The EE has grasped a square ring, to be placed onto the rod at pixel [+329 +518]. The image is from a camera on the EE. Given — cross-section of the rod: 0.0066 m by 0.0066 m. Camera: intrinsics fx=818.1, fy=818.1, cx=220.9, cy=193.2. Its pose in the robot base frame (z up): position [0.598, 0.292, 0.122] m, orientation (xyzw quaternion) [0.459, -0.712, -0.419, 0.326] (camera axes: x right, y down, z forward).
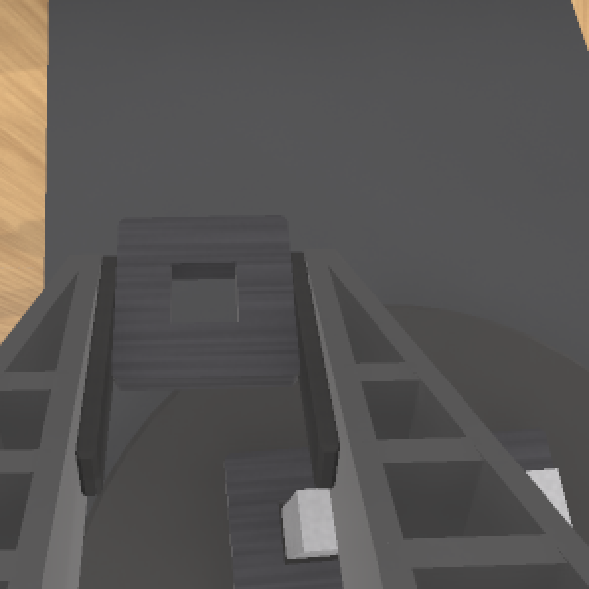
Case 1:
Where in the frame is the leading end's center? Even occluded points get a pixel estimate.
(204, 307)

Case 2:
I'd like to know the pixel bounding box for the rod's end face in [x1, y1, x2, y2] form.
[297, 485, 362, 552]

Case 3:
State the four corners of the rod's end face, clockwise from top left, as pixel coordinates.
(297, 490), (353, 485), (362, 547), (304, 552)

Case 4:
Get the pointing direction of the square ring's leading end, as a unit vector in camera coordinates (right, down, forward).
[-0.02, 0.57, 0.82]

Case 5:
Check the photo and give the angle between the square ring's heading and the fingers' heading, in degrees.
69°

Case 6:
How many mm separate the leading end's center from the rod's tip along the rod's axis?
Hard to tell when looking along the axis: roughly 0 to 6 mm. A side view would help.

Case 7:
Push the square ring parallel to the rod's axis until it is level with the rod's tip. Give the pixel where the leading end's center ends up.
(204, 311)

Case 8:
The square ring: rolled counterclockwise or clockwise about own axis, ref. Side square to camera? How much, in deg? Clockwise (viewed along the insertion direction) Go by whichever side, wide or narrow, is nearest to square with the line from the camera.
counterclockwise, 1°

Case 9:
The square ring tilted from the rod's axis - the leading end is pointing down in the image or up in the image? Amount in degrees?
down, 9°

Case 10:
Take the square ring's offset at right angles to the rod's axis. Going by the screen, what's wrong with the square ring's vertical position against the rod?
It's high

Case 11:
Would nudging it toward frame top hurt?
Yes

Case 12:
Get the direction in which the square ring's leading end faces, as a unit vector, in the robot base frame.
[-0.91, 0.39, 0.15]

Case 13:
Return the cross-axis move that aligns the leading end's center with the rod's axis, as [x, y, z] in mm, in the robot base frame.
[-4.7, -11.5, 25.4]

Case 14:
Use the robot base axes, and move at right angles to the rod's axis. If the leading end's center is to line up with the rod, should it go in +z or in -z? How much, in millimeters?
+z, 25.4 mm

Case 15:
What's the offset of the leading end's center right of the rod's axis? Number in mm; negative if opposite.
-14.4

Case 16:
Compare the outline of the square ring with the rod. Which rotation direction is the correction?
Counterclockwise

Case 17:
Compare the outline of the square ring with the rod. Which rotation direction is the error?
Clockwise
